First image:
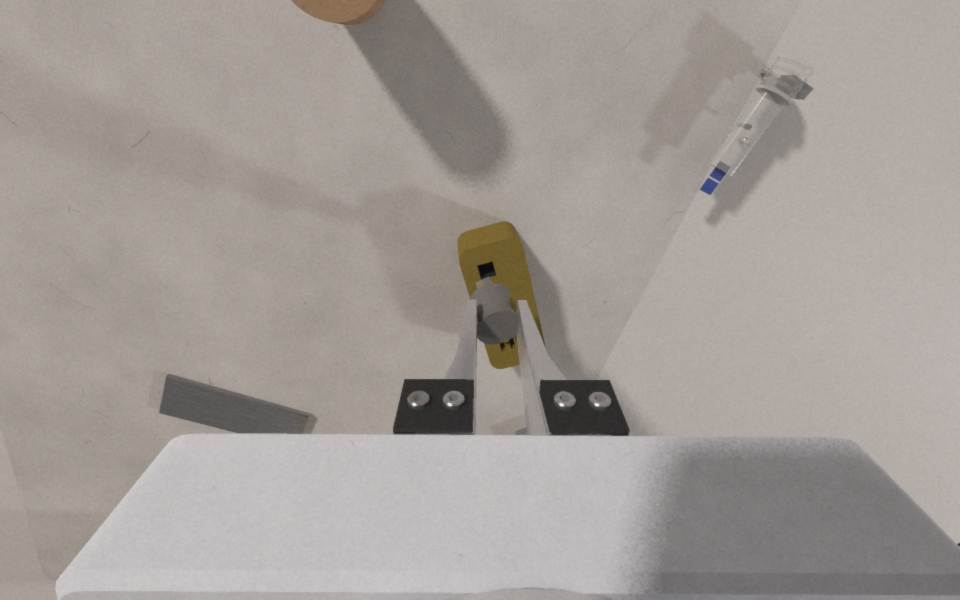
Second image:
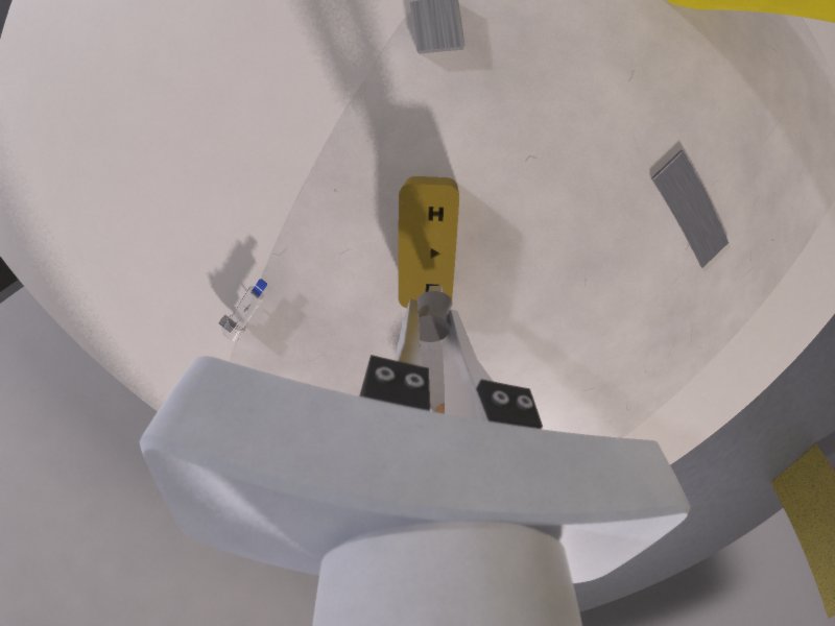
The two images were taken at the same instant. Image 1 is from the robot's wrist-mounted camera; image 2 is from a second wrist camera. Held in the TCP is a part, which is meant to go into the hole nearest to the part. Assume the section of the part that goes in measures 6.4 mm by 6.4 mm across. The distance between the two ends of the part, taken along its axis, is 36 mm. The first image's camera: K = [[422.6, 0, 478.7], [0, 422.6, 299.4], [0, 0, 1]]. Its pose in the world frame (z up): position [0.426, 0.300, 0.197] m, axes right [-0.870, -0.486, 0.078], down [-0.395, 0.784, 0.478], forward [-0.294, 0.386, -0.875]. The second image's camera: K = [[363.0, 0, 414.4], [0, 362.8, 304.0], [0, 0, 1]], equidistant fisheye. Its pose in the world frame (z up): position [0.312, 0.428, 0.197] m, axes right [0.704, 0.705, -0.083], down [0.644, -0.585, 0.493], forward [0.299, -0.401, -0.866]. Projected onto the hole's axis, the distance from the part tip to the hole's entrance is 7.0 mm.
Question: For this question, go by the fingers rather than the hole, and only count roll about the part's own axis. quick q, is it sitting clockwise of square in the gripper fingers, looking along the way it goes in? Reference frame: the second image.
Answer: no
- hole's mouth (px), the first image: (486, 270)
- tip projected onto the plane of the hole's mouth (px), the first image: (483, 278)
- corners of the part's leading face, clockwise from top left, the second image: (429, 285), (442, 285), (443, 296), (431, 296)
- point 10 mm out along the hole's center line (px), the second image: (431, 299)
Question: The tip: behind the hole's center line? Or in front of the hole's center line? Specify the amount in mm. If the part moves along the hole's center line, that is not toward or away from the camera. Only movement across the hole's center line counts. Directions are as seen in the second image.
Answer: in front, 3 mm
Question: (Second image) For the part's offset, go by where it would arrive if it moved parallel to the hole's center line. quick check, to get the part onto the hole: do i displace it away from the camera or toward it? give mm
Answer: away from the camera, 3 mm
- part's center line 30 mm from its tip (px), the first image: (496, 319)
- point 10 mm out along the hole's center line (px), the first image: (488, 280)
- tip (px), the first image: (485, 285)
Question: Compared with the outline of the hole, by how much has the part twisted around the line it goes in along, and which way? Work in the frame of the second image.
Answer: Anticlockwise, 8.2°.
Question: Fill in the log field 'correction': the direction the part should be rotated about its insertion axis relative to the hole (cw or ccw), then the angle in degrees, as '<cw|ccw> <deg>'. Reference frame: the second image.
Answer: cw 8.2
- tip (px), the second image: (436, 291)
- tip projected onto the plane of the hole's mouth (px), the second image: (437, 284)
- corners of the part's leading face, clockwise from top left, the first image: (475, 282), (488, 276), (494, 287), (481, 293)
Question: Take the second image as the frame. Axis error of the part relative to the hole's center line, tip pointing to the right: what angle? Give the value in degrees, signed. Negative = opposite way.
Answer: 3.0
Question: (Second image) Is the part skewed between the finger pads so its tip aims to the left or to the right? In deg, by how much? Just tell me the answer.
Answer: right, 7.5 deg
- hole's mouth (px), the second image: (432, 290)
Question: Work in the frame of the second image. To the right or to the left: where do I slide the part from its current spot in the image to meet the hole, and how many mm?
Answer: To the left, 2 mm
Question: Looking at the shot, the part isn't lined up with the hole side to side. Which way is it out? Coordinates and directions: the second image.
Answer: Right
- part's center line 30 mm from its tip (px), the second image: (430, 321)
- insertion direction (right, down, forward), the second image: [0.08, -0.49, 0.87]
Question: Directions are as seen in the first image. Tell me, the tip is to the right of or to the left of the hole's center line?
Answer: left
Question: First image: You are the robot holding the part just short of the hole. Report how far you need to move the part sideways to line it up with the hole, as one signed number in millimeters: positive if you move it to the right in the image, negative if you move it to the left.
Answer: +2 mm
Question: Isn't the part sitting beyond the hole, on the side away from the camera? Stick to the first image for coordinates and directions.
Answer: Yes
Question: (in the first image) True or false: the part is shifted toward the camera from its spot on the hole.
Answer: False
